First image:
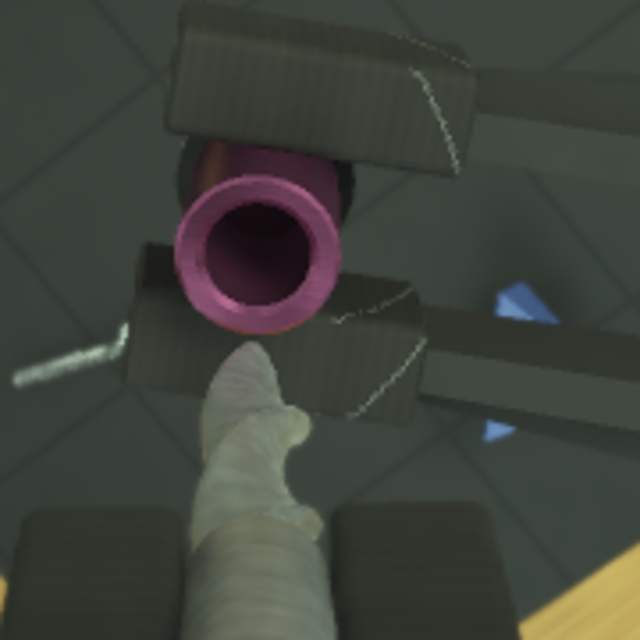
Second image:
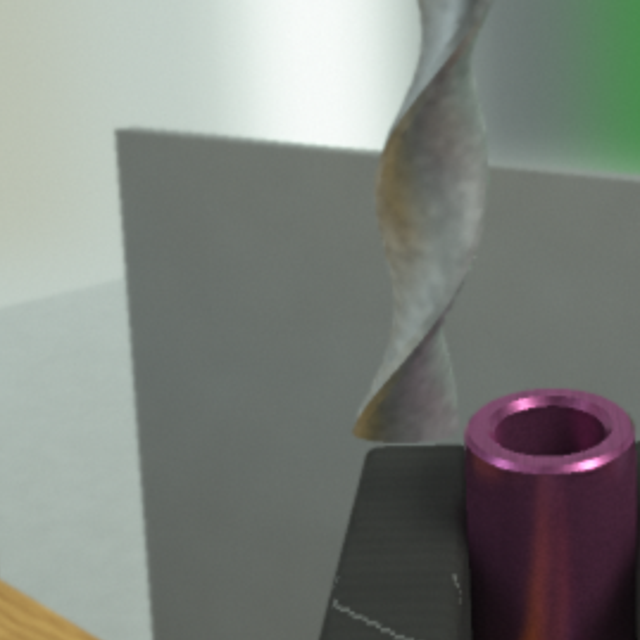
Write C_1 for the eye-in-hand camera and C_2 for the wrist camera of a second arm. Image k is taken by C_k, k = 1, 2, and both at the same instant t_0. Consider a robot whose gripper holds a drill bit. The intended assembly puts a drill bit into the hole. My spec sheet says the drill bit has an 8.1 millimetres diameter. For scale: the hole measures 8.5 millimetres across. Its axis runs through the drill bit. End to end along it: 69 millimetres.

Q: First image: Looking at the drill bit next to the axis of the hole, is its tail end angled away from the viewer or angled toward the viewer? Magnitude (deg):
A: 8 degrees toward
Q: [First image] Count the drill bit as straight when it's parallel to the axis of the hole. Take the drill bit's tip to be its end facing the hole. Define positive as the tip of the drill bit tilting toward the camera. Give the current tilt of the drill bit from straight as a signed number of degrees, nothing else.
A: -8
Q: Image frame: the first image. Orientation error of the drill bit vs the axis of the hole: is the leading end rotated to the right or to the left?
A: Left
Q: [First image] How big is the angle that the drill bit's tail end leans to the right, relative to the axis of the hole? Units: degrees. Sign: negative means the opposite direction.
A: +2
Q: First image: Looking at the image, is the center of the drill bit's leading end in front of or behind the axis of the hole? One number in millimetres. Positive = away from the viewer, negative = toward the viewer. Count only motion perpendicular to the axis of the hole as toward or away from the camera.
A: +10.8
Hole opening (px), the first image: (257, 257)
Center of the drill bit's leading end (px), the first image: (255, 391)
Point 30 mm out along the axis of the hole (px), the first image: (239, 423)
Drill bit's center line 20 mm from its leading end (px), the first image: (256, 475)
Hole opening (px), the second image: (549, 424)
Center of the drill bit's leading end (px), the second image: (406, 430)
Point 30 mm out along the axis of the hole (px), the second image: (541, 35)
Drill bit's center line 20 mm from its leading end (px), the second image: (433, 175)
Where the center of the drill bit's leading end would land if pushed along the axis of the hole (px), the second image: (406, 438)
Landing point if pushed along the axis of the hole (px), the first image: (255, 387)
